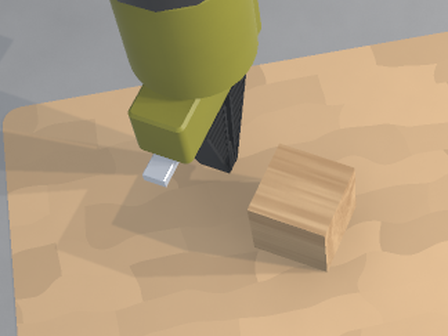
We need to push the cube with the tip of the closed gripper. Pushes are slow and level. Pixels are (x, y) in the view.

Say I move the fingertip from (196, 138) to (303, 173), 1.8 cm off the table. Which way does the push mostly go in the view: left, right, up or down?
right

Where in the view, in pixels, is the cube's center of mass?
(303, 208)

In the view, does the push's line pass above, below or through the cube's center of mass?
Above it

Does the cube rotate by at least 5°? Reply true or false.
true
